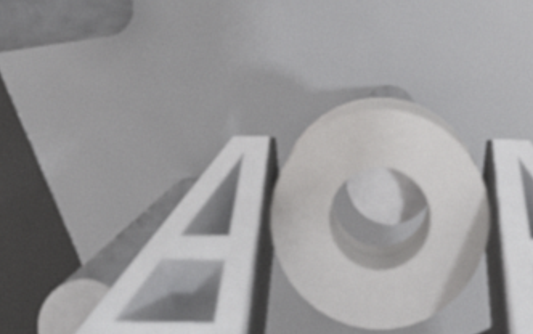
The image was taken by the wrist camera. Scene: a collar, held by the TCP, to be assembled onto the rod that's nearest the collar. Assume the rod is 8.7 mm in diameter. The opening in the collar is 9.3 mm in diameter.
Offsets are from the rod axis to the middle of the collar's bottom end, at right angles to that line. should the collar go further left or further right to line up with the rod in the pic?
further right
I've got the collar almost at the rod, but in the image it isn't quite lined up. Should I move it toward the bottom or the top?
top
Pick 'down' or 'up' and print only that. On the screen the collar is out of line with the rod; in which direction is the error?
down
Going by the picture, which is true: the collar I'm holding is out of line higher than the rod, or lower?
lower
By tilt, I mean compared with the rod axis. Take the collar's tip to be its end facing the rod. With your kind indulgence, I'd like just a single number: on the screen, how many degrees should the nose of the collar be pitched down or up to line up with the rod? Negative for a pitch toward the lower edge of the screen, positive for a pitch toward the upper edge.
-3°
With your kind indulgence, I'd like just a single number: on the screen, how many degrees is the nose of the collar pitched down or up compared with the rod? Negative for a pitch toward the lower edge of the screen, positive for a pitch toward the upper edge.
+3°
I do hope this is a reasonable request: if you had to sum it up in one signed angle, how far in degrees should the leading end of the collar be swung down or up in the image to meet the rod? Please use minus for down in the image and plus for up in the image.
-3°
